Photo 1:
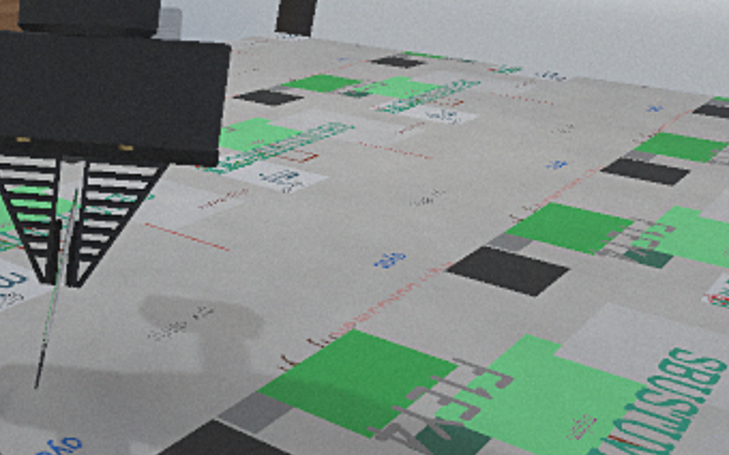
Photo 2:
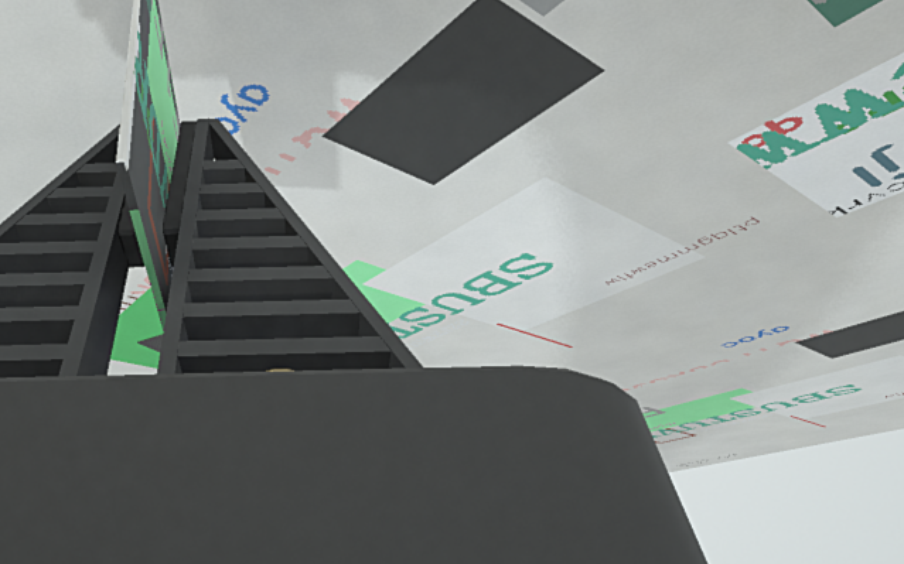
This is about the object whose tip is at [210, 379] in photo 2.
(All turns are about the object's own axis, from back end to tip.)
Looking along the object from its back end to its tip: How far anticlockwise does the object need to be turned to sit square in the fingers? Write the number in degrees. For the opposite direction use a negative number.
-6
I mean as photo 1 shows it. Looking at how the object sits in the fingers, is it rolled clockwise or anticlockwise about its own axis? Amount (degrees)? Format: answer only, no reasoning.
clockwise, 6°
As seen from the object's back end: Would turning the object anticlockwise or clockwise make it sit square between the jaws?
clockwise
